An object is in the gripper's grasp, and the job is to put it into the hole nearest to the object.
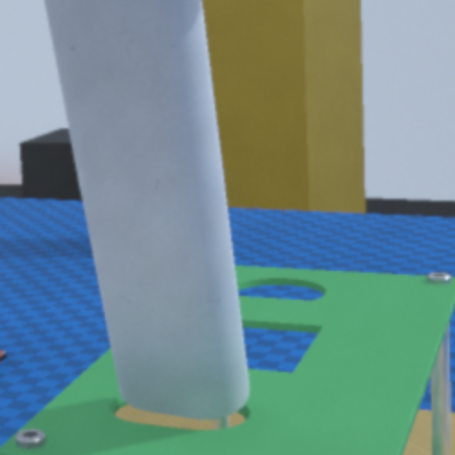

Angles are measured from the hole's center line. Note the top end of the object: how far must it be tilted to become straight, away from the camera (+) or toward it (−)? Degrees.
21°
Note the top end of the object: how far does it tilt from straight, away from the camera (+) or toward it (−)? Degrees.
-21°
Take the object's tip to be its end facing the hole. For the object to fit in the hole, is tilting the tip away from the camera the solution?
No
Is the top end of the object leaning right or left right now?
Left
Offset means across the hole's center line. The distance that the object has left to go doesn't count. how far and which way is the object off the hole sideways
1.2 mm right
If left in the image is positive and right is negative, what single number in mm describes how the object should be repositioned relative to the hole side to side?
+1.2 mm
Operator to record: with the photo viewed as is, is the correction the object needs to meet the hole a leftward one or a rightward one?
Leftward
